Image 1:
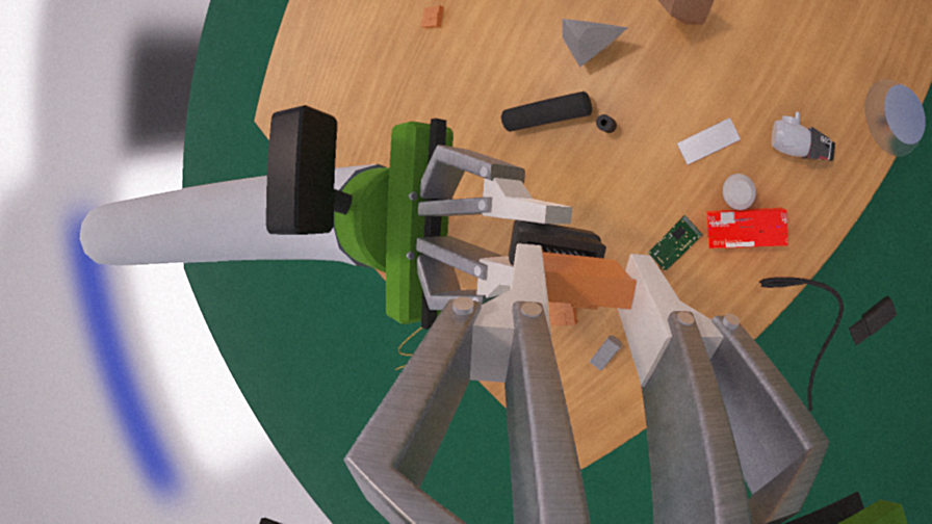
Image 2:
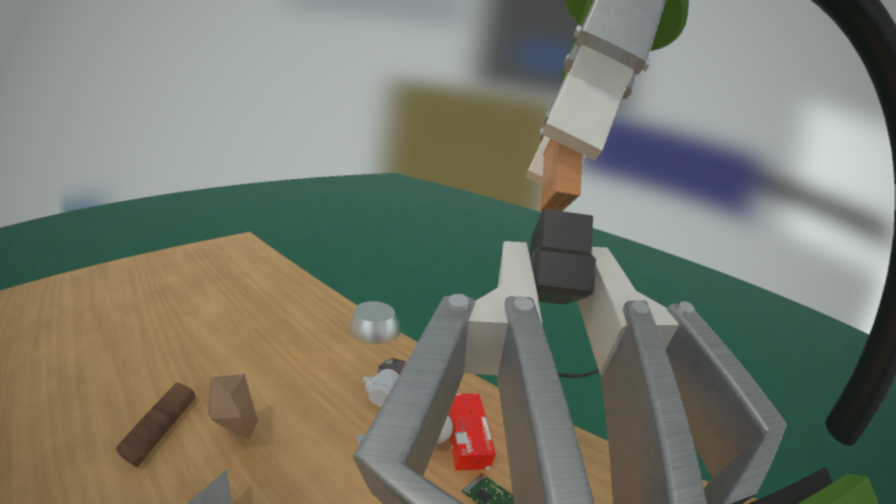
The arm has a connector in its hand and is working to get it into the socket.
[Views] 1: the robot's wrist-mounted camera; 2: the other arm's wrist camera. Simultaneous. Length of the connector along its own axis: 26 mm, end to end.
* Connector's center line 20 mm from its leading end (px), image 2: [561, 153]
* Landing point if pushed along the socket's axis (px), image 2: [556, 231]
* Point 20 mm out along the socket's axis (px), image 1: [570, 273]
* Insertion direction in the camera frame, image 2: [-0.15, 0.97, -0.19]
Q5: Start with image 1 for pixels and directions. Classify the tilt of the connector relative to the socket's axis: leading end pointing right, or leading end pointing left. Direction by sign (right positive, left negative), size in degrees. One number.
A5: +5
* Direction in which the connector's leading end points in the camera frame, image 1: [0.17, -0.25, 0.95]
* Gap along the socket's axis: 10 mm
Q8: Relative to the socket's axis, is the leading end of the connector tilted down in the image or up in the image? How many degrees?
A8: Down, 1°
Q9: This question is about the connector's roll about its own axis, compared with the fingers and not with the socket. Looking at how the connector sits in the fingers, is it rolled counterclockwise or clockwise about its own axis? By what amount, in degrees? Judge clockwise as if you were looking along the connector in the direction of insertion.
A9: 0°
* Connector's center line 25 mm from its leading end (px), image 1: [587, 289]
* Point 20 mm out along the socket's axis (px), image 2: [561, 174]
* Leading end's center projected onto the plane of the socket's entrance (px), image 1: [571, 259]
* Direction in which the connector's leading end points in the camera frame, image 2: [-0.14, 0.98, -0.10]
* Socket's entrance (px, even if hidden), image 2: [558, 228]
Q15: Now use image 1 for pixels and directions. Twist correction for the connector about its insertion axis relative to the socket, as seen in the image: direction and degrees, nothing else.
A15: clockwise 4°
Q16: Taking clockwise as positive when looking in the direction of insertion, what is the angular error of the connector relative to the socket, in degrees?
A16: -4°
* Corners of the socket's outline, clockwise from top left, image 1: [527, 240], [597, 252], [592, 274], [523, 264]
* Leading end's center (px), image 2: [558, 204]
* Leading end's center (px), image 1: [577, 267]
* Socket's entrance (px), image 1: [560, 258]
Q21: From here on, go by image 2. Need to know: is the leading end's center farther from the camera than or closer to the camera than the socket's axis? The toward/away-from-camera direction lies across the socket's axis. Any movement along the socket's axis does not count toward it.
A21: Farther
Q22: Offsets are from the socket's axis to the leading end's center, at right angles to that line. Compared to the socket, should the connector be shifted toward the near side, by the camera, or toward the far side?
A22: Toward the near side, 4 mm.
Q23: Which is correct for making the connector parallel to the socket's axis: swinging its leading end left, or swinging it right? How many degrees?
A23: Right, 1°
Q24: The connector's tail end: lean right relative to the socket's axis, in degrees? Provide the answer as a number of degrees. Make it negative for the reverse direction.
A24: +1
